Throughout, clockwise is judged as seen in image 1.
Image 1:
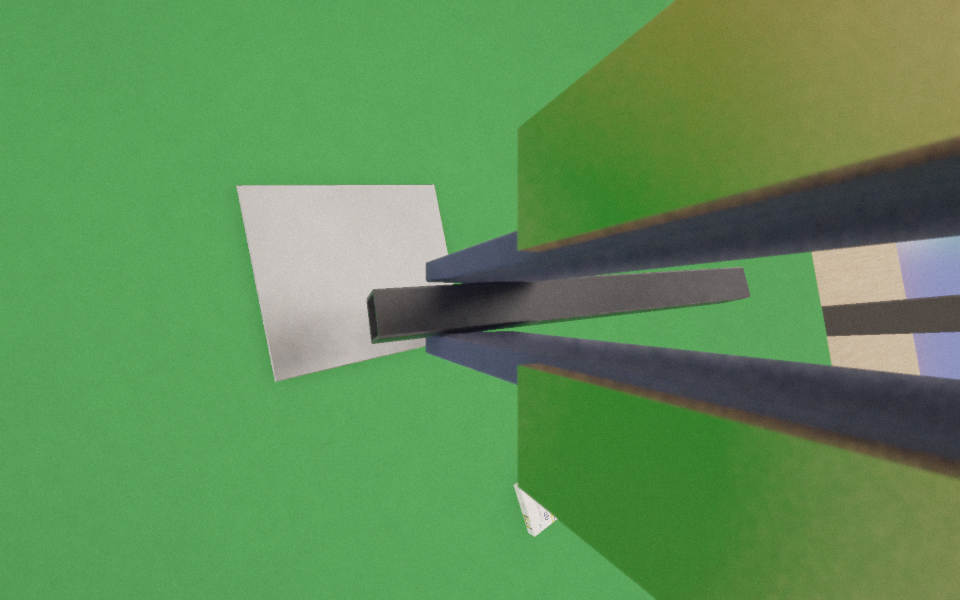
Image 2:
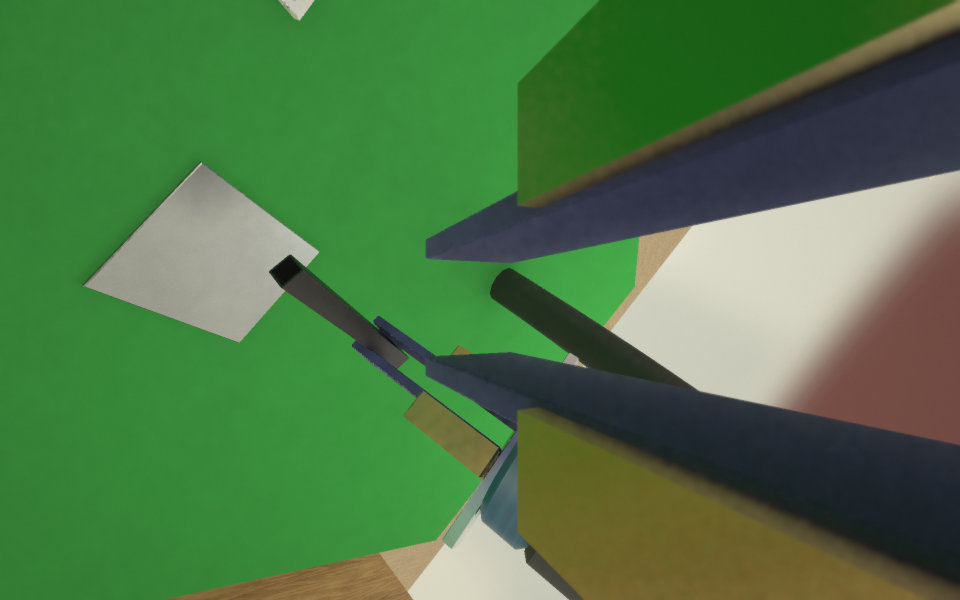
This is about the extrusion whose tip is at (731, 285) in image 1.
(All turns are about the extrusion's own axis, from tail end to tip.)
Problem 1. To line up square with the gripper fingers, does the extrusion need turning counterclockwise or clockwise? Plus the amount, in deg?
Clockwise, 11°
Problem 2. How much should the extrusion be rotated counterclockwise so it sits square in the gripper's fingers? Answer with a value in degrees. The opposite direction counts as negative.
-11
